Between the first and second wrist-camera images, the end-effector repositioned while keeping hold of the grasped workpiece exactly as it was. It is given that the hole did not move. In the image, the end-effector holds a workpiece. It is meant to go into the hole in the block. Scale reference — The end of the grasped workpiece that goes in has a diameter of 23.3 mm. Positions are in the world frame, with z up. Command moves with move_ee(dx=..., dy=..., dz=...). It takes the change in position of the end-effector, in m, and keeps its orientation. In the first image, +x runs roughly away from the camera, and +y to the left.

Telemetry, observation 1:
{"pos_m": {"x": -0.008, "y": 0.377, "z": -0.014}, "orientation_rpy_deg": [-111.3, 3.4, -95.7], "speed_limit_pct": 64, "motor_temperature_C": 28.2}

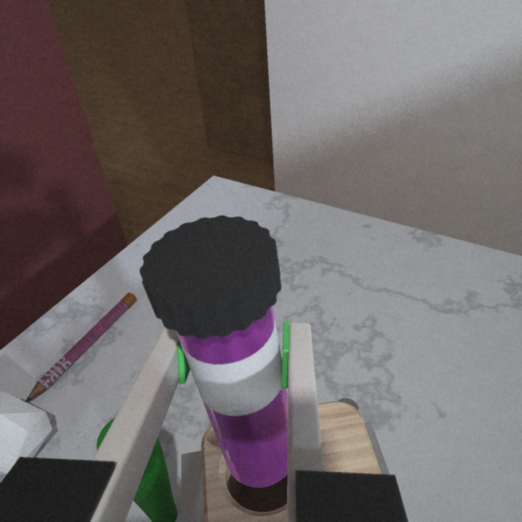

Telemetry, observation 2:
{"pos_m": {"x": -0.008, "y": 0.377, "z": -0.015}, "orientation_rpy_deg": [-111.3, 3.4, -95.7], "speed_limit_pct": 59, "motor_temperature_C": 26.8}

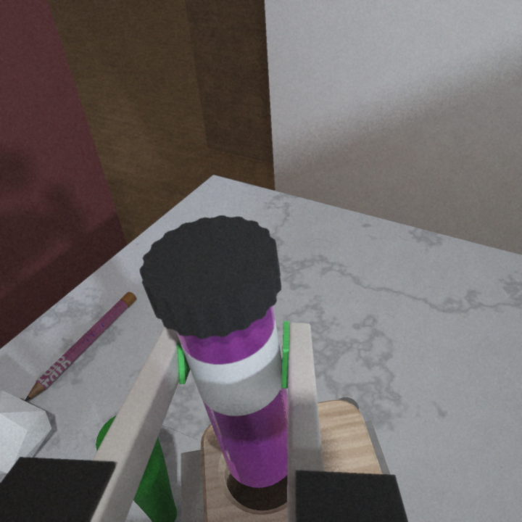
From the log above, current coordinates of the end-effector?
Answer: {"x": -0.008, "y": 0.377, "z": -0.015}
